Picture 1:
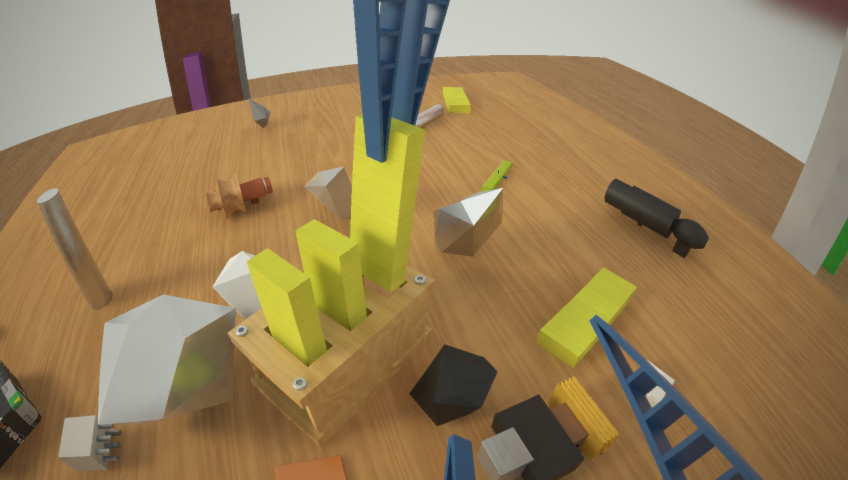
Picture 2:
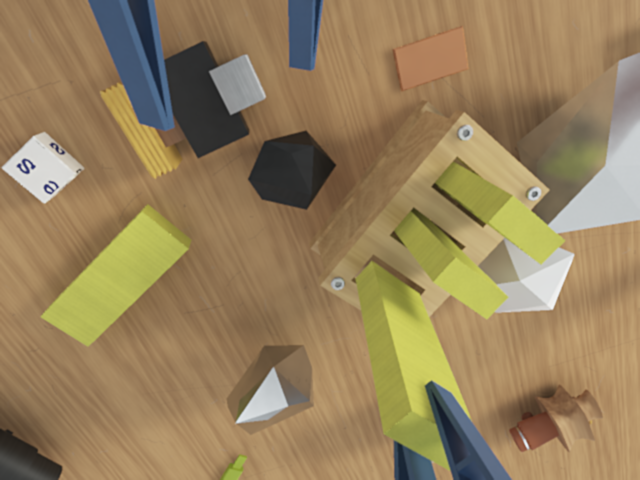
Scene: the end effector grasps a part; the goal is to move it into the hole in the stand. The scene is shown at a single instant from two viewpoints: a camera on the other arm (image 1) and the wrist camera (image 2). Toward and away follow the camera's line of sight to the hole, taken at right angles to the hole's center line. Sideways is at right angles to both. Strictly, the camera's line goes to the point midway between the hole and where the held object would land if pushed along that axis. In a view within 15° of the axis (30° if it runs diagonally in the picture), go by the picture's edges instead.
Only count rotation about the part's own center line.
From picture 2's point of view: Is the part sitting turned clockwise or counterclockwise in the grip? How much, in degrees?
0°
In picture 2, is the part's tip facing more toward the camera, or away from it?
away
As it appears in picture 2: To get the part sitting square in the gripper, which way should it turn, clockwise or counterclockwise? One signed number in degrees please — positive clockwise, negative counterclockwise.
0
